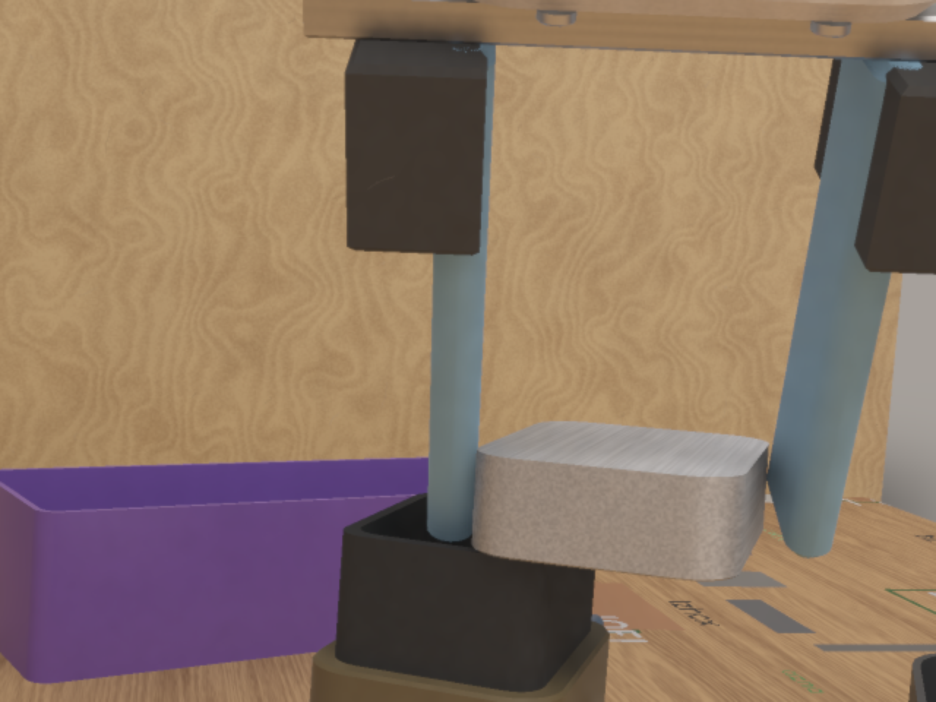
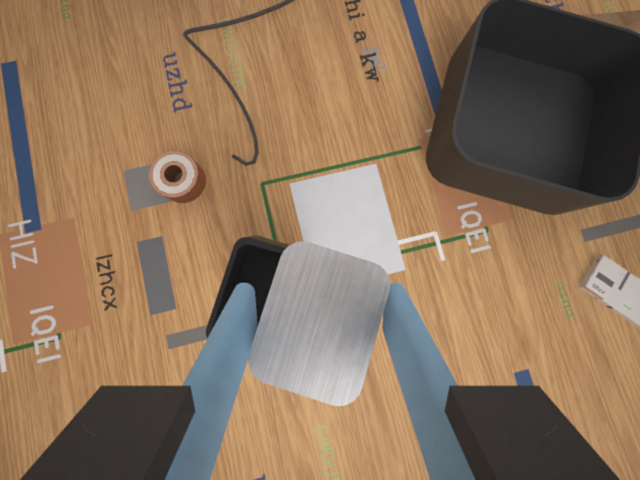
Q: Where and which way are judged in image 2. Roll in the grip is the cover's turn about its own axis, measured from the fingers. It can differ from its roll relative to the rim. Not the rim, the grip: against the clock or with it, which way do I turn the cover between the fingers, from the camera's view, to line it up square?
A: against

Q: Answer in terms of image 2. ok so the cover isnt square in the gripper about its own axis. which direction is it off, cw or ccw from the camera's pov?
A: cw

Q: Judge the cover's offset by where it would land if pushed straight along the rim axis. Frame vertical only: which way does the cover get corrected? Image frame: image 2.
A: Toward the top

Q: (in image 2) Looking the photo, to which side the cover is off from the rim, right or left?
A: Right
